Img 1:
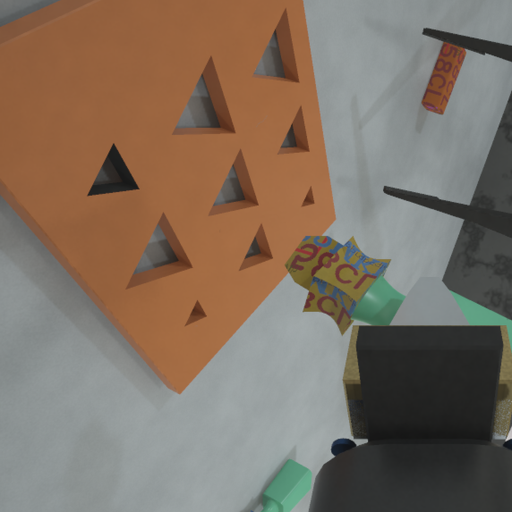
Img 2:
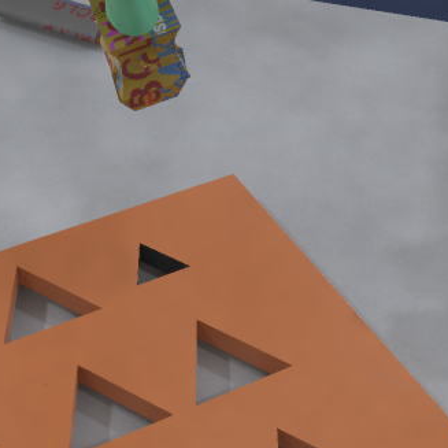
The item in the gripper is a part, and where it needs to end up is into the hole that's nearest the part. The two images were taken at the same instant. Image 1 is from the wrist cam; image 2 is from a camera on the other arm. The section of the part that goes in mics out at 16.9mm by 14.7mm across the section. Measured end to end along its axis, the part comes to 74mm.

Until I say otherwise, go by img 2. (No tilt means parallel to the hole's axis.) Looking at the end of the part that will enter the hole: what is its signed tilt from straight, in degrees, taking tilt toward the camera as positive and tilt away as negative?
-8°

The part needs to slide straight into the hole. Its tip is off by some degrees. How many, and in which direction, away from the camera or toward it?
8 degrees, away from the camera.

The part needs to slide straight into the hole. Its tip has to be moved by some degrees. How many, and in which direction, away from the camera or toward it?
8 degrees, toward the camera.

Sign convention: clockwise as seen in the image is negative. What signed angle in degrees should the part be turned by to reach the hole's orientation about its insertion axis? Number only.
13

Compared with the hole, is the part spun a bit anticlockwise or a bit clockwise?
clockwise

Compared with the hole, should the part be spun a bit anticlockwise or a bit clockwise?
anticlockwise

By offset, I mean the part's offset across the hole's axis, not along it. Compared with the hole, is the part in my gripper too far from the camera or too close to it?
It's too close to the camera.

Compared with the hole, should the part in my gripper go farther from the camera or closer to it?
It should go farther from the camera.

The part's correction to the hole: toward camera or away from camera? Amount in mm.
Away from camera, 7.4 mm.

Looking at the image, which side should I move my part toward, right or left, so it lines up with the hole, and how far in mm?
Right, 3.1 mm

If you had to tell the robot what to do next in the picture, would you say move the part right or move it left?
I'd say move it right.

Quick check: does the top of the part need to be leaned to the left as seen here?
No.

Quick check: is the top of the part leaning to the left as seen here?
Yes.
